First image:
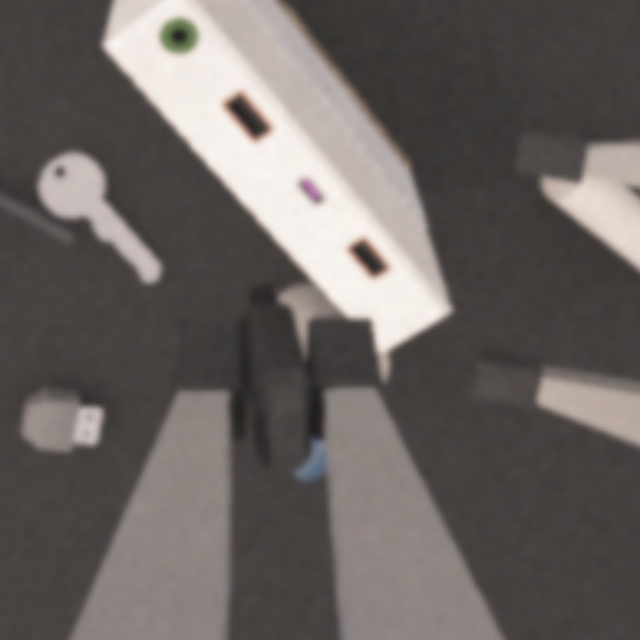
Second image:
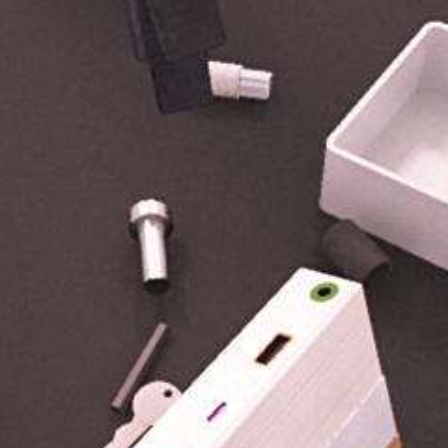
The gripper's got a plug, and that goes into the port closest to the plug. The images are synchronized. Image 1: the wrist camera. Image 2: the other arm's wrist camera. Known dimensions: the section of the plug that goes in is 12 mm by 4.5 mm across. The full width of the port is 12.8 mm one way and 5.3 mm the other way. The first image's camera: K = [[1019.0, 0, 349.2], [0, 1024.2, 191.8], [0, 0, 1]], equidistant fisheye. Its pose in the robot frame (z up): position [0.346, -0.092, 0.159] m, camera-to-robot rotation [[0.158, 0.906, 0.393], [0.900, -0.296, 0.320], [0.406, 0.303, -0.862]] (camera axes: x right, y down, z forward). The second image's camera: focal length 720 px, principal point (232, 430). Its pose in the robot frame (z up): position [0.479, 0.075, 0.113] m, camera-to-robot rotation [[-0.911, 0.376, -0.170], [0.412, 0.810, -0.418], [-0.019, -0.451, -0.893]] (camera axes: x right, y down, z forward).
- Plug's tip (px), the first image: (263, 315)
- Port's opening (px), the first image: (248, 117)
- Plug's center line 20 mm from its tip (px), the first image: (274, 372)
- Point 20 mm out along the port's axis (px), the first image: (250, 158)
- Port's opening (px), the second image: (272, 349)
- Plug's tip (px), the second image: (185, 105)
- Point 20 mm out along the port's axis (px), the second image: (253, 299)
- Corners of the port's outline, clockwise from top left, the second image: (278, 333), (292, 337), (266, 366), (253, 361)
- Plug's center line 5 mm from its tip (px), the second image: (182, 83)
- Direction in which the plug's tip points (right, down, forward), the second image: [0.11, 0.65, 0.75]
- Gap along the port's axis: 77.0 mm
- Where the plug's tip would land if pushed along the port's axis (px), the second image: (275, 349)
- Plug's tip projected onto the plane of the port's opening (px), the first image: (249, 113)
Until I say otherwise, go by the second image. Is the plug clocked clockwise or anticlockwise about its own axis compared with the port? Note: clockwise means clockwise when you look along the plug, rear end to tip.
Clockwise
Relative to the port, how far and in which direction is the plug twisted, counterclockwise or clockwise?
It's twisted 36° clockwise.
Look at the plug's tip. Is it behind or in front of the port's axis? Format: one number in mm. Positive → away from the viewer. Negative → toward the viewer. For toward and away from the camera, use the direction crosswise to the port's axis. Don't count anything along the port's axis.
-0.3
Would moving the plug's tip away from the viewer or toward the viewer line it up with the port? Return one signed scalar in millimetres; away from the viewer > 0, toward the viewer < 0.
0.3
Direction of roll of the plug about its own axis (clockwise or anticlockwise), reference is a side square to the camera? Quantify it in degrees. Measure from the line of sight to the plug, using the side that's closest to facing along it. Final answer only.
7° anticlockwise
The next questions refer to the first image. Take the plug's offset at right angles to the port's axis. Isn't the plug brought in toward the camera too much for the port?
Yes
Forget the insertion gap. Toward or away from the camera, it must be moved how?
Away from the camera
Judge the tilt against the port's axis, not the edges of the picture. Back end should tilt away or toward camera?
away
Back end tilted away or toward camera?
toward
